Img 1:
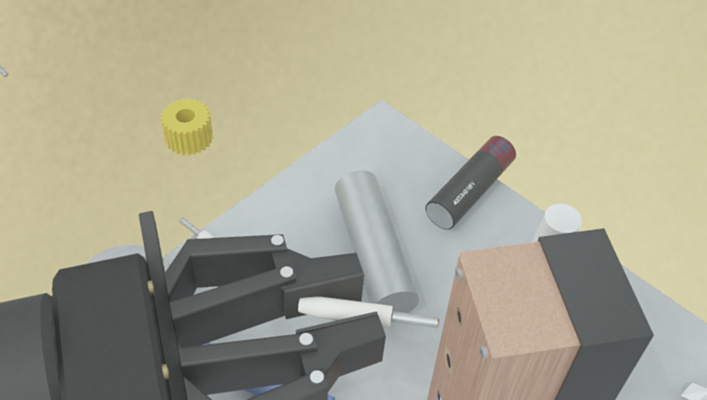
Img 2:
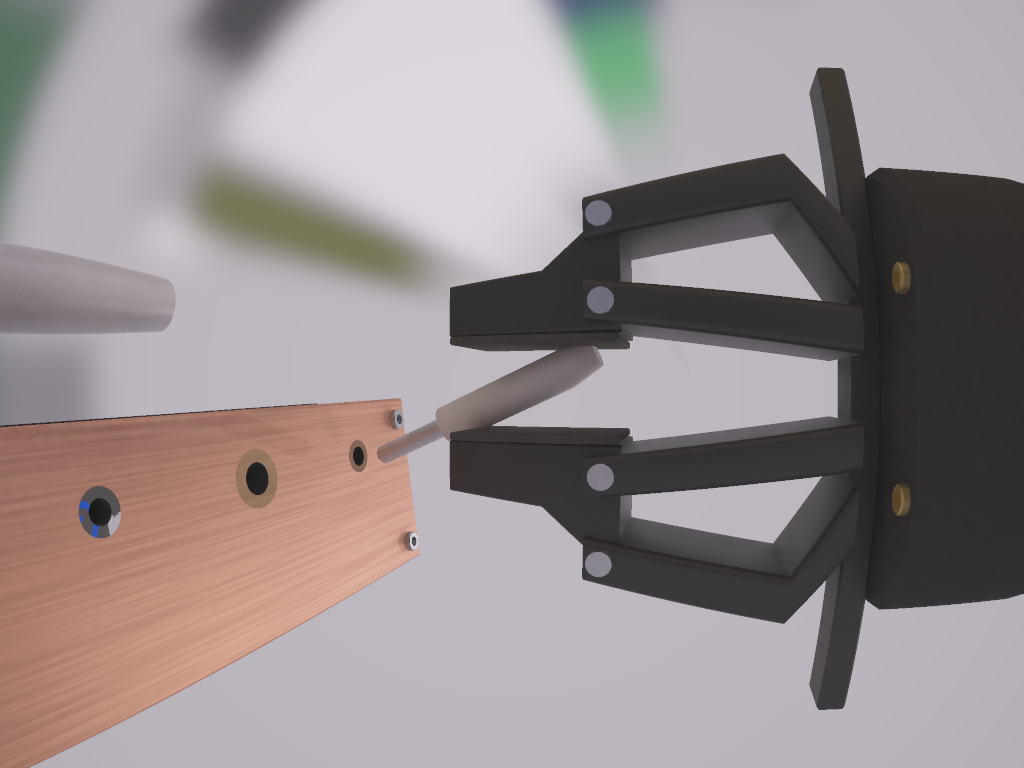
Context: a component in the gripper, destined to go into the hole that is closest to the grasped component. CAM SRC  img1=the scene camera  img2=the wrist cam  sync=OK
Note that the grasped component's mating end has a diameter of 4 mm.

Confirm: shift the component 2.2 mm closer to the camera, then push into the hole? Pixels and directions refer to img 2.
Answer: No. That move goes the wrong way. Swing the component's tail end 18° down in the image and 3° farther from the camera, pivoting on its tip. Move the component 2.2 mm farther from the camera. Then guide it straight in.
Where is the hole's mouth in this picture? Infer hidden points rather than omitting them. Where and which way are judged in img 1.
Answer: x=459, y=316
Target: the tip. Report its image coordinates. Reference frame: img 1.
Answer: x=439, y=322
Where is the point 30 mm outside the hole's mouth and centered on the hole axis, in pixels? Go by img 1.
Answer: x=380, y=328
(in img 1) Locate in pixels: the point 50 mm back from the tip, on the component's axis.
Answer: x=306, y=305
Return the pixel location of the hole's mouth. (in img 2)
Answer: x=358, y=456
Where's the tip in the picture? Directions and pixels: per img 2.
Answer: x=381, y=456
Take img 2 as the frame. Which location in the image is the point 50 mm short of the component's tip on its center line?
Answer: x=585, y=359
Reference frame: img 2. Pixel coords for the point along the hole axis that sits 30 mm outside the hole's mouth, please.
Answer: x=477, y=449
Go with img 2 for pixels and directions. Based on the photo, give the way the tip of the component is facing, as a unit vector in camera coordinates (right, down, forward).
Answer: [-0.86, 0.41, 0.30]
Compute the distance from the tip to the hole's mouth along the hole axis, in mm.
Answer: 7.7 mm
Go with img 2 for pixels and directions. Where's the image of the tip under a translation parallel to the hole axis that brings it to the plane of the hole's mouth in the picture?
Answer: x=353, y=457
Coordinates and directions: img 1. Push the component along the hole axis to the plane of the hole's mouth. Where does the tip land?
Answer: x=458, y=319
